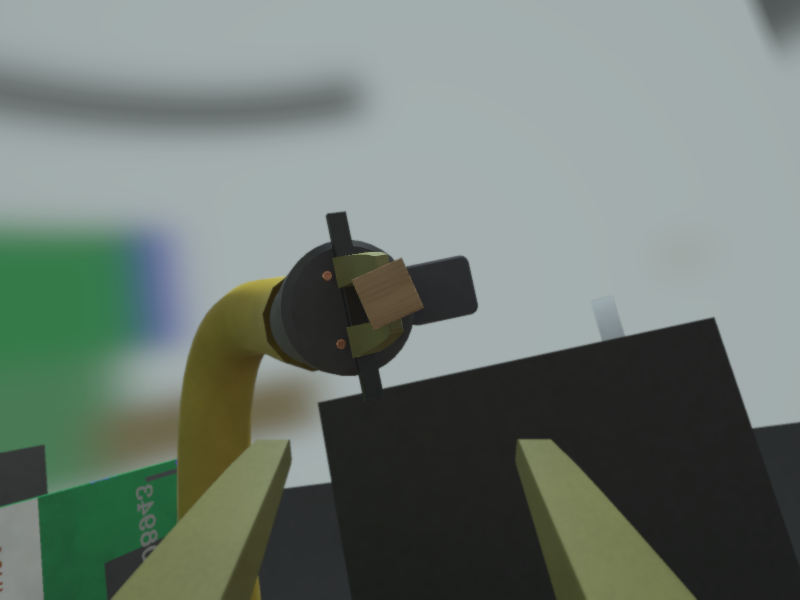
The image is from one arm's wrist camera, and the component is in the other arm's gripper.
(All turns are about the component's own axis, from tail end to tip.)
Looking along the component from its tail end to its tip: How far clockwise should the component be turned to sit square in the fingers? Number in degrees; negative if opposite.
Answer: -12
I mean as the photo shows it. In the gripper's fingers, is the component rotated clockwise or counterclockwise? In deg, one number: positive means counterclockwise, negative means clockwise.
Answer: 12
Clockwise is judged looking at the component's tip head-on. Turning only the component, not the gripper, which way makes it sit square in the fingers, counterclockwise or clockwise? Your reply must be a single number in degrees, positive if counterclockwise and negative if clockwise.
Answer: -12
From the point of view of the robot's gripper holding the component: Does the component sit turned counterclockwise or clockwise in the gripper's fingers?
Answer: clockwise
